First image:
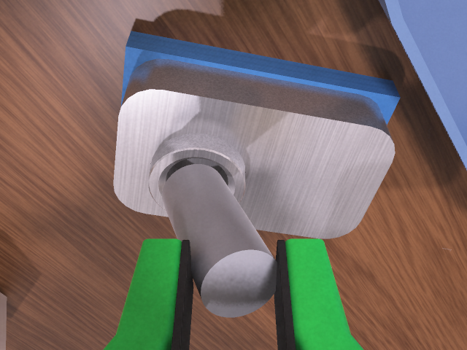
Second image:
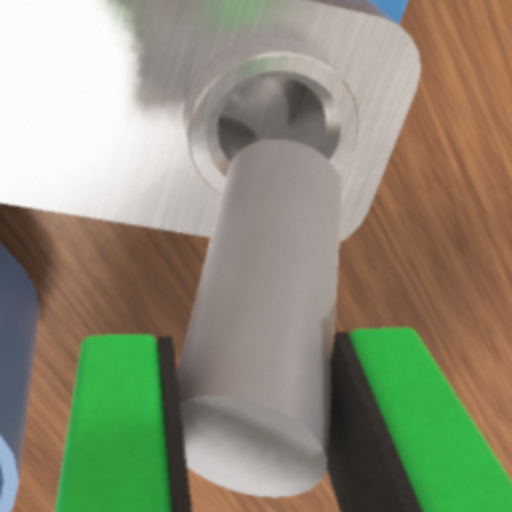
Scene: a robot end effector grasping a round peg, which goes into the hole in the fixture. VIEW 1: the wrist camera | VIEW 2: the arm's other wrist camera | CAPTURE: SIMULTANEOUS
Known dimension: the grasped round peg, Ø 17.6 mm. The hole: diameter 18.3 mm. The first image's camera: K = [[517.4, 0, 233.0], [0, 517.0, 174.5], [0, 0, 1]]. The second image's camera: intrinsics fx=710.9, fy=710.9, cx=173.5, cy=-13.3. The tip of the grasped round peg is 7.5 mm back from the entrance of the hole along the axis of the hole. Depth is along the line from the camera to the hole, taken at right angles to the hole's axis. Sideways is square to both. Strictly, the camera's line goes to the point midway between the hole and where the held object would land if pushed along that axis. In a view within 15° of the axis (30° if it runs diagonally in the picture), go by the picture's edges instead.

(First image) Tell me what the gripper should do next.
Swing the round peg's rear end 17° left and 14° to the far side, pivoting on its tip. Shift the round peg 0.7 mm right and 4.5 mm to the far side. Then guide it straight in.
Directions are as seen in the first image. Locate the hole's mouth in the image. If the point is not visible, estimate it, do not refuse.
[196, 186]
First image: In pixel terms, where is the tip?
[193, 192]
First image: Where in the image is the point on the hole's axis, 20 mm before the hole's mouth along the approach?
[192, 238]
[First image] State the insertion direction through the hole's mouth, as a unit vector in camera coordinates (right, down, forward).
[0.00, -0.65, 0.76]
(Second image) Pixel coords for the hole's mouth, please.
[274, 133]
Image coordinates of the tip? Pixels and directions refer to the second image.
[283, 184]
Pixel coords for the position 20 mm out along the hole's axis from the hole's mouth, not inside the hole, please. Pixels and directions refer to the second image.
[307, 207]
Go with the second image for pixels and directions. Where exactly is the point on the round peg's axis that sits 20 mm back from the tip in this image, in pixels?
[267, 292]
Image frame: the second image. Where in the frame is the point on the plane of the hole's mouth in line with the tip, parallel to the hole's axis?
[273, 158]
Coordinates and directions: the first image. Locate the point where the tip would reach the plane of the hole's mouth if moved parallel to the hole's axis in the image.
[195, 175]
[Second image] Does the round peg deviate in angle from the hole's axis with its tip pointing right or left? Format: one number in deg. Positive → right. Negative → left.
+22
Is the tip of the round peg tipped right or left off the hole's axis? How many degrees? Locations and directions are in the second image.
22° right
